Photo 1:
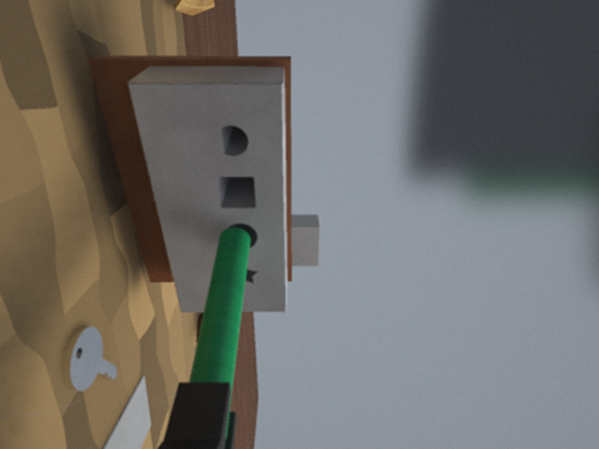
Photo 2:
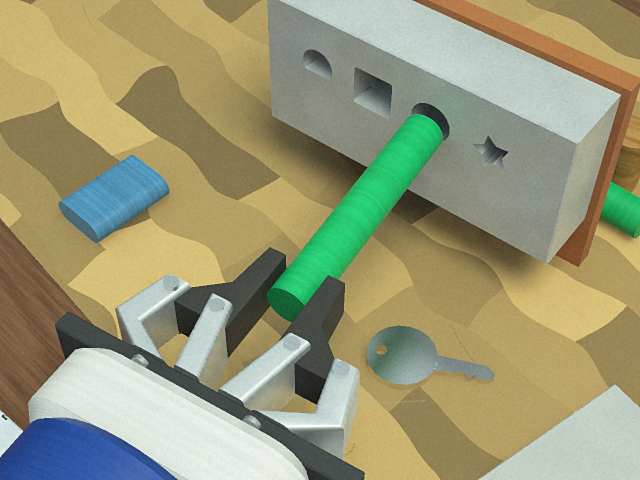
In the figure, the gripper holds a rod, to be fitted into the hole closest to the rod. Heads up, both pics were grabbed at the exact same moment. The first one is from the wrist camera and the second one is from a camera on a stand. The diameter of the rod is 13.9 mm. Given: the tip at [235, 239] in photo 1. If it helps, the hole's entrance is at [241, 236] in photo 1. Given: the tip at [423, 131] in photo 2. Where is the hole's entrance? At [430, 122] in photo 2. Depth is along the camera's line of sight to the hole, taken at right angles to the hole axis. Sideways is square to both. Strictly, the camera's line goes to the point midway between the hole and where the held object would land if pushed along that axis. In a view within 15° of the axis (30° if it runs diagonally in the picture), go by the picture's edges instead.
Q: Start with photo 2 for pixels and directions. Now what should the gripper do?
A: Swing the rod's back end 6 deg toward the top of the picture and 3 deg to the far side, pivoting on its tip. Move the rod 0.6 mm toward the top of the picture and 2.4 mm to the near side. Then slide it straight in.
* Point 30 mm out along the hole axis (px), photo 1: [232, 281]
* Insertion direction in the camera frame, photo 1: [-0.01, -0.55, 0.83]
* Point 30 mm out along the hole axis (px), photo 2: [376, 174]
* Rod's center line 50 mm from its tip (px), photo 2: [347, 229]
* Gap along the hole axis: 2.6 mm
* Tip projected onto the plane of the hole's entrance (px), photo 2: [428, 127]
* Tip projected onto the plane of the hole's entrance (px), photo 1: [235, 235]
